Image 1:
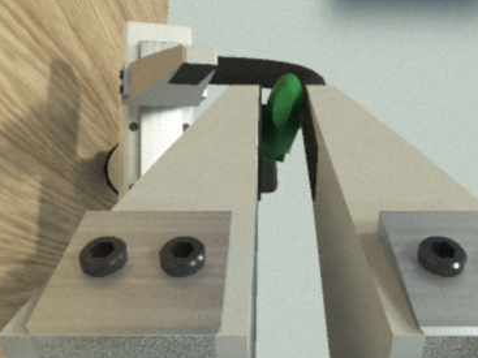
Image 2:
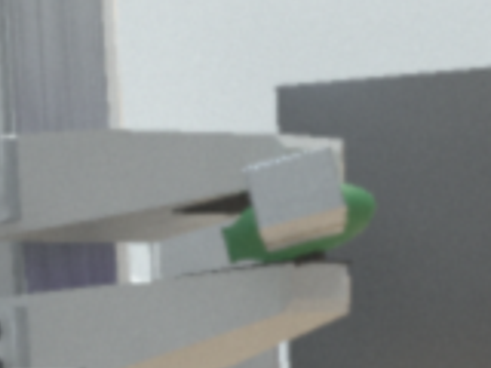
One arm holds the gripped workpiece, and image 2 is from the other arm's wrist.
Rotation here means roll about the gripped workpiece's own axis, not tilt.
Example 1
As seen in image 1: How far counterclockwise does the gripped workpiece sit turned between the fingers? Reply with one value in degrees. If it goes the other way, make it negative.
-12
